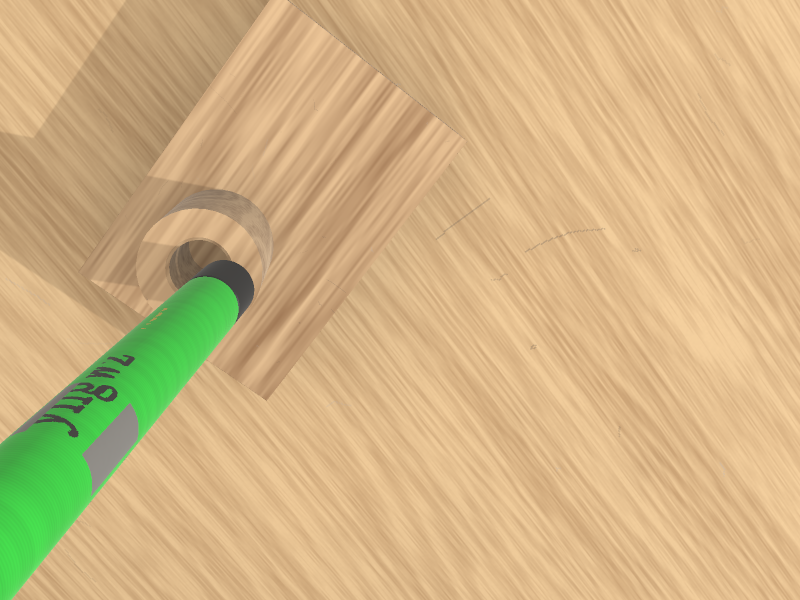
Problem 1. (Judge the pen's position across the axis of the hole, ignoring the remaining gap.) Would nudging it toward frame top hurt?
No

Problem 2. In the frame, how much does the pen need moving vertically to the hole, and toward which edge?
2.5 mm, toward the top edge

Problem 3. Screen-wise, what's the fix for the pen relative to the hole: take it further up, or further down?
Take it further up on the screen.

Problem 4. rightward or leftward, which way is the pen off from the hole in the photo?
rightward

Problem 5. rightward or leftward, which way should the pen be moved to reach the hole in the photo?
leftward

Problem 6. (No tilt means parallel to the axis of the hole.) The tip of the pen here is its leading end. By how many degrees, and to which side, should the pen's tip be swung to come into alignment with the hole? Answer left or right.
6 degrees, left

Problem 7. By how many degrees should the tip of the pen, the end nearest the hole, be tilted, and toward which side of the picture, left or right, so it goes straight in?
6° to the left

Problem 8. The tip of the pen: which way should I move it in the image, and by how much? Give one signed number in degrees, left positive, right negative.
6°
